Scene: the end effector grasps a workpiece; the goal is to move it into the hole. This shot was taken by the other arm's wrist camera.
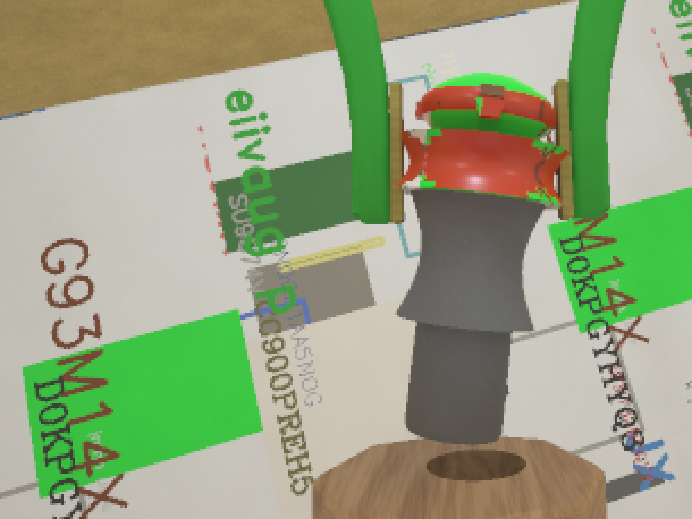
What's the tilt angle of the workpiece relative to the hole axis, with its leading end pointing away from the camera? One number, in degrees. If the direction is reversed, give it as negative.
-0.5

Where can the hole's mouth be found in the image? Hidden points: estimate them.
[476, 464]

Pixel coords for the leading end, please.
[452, 431]

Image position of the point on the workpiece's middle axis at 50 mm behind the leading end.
[481, 171]

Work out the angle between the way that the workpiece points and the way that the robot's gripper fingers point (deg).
7.8°

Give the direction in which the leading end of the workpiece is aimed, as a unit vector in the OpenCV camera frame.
[-0.11, 0.98, -0.15]

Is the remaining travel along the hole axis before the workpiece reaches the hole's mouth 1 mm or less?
No

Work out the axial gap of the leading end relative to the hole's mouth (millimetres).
6.3 mm

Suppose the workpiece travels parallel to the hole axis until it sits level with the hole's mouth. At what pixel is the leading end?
[453, 466]

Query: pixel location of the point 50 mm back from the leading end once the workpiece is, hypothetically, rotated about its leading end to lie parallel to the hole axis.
[447, 169]
